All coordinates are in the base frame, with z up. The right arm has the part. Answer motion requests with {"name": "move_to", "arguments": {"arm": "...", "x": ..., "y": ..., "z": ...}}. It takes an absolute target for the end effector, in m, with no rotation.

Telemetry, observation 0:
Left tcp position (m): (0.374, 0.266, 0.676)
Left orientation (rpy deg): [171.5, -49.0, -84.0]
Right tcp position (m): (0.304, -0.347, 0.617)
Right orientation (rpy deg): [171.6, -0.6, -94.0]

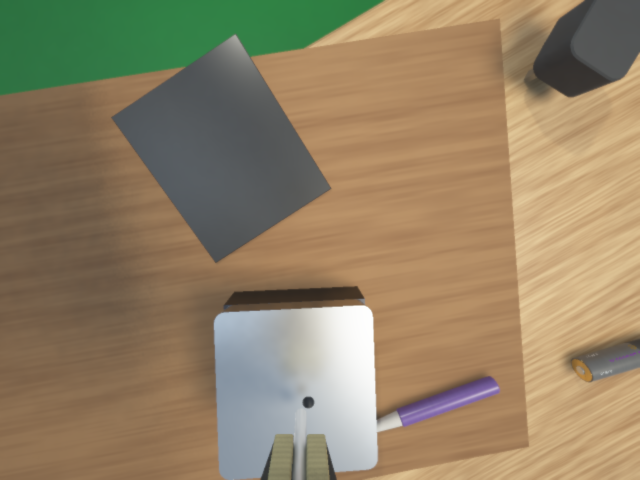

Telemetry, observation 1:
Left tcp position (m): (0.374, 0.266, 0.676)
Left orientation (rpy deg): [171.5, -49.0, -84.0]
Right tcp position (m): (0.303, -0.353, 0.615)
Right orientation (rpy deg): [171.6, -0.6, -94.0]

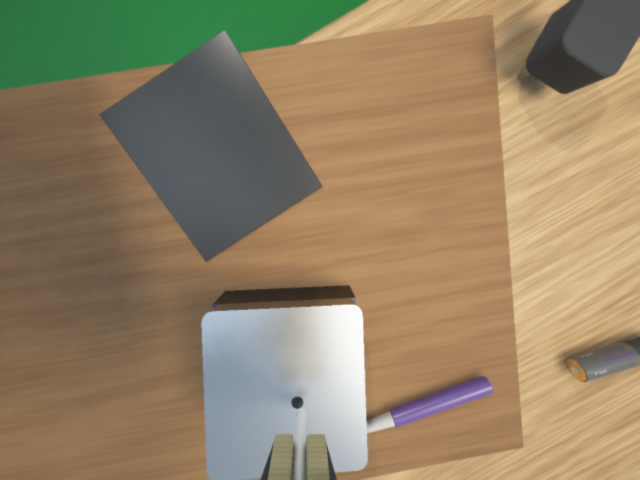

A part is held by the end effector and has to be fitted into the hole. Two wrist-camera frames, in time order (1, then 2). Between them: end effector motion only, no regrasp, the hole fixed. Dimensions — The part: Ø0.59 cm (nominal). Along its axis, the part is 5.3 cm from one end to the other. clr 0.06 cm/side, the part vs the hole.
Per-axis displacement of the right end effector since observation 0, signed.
(-0.001, -0.006, -0.002)
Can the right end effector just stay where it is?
{"name": "move_to", "arguments": {"arm": "right", "x": 0.303, "y": -0.353, "z": 0.615}}
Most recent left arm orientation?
[171.5, -49.0, -84.0]
